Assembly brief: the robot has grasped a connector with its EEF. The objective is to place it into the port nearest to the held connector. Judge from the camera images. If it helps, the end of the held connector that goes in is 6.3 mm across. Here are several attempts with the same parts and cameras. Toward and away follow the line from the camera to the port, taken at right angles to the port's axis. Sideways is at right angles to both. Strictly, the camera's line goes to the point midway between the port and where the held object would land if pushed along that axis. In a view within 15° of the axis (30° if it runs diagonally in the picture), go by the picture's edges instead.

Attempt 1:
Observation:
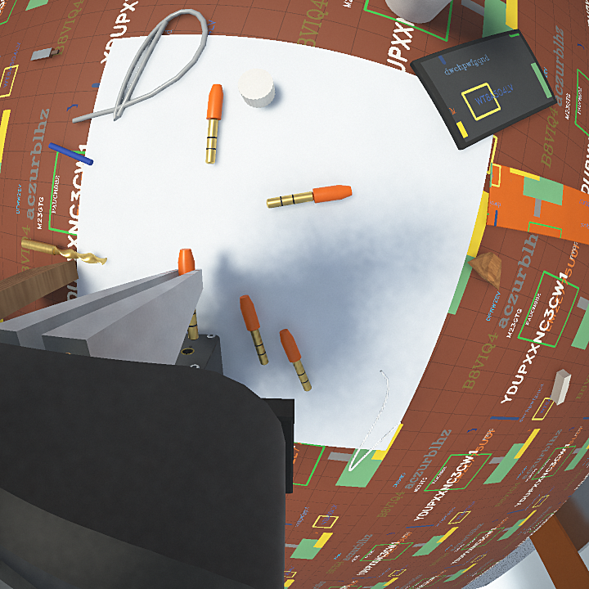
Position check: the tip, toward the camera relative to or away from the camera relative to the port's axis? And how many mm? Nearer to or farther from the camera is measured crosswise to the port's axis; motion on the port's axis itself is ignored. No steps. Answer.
2.8 mm toward

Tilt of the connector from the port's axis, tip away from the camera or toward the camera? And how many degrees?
0.0°

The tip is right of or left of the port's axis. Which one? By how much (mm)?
4.8 mm right

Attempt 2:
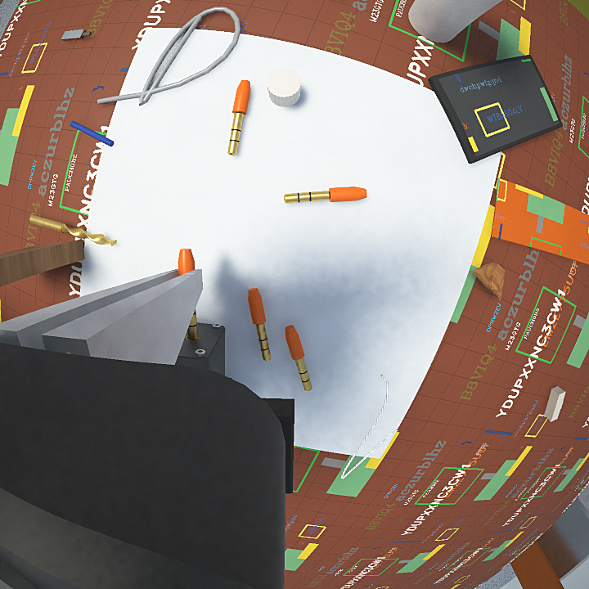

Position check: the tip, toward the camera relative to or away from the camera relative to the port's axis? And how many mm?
2.3 mm toward

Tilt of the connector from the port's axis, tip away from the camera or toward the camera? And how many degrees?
1.7° away

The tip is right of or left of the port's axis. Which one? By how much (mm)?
0.5 mm right

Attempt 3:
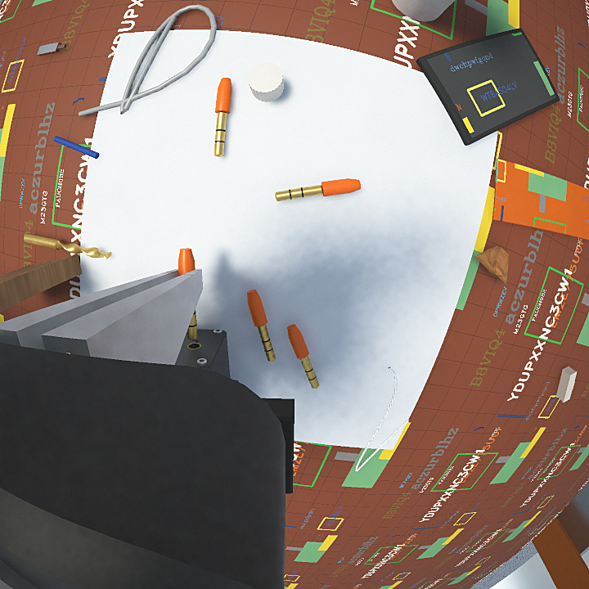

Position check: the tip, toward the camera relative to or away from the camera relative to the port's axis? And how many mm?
0.2 mm away

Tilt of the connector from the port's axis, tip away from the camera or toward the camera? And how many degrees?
0.0°

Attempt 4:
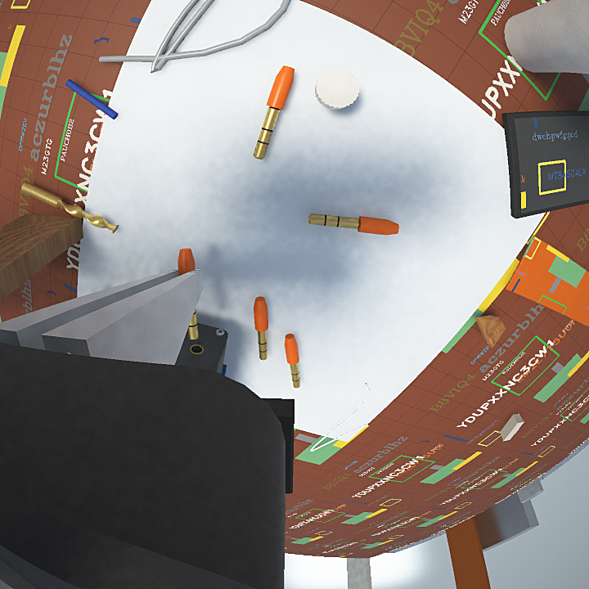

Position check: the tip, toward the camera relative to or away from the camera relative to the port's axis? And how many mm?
0.9 mm toward

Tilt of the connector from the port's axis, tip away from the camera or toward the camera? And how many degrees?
16.1° toward

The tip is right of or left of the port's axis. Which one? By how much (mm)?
2.5 mm left

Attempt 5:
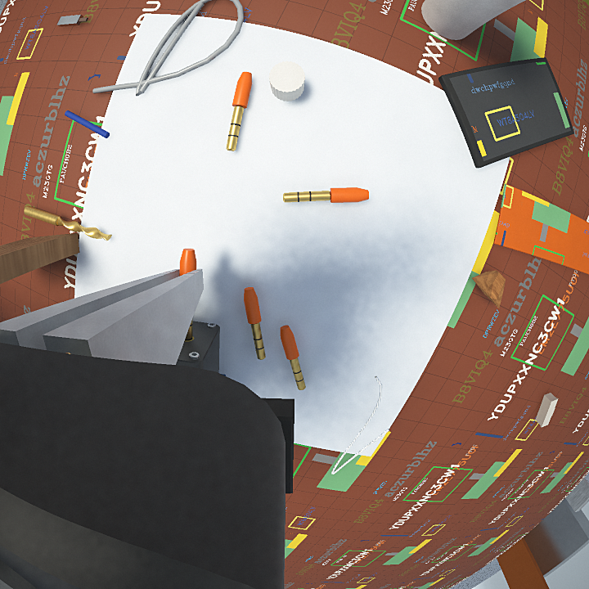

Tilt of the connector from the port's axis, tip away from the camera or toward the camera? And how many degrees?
0.3° away

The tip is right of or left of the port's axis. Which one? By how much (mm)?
0.2 mm right
